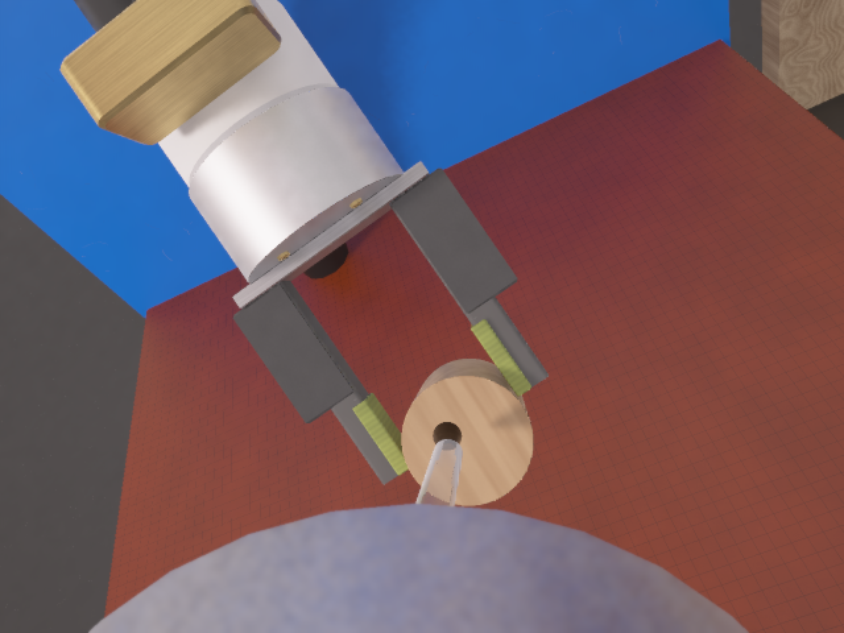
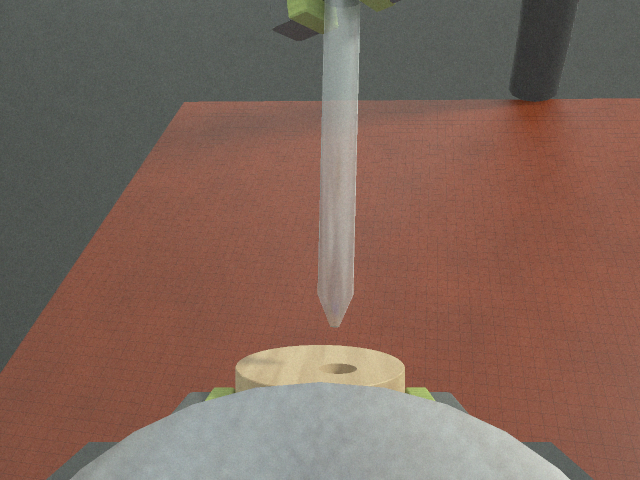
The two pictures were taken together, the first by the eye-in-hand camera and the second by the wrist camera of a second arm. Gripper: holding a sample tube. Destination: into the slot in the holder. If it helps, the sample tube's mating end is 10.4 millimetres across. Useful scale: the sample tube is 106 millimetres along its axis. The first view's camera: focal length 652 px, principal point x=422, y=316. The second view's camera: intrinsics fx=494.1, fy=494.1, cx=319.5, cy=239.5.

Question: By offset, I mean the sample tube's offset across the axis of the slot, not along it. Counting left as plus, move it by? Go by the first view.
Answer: 1.6 mm
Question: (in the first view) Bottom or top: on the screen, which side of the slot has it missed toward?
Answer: bottom
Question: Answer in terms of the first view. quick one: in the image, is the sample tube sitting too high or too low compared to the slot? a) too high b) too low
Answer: b
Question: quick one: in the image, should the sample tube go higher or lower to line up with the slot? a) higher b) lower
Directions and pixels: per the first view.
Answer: a
